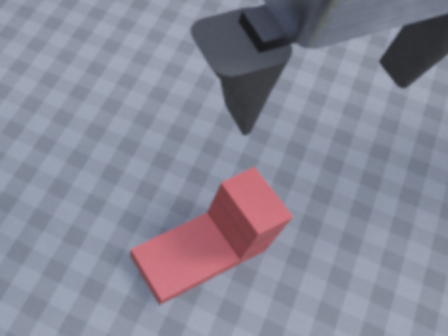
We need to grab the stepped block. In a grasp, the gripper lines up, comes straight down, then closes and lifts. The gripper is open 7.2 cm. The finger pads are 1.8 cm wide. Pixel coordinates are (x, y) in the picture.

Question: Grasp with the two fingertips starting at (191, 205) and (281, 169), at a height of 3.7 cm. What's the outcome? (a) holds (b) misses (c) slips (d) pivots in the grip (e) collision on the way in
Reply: a
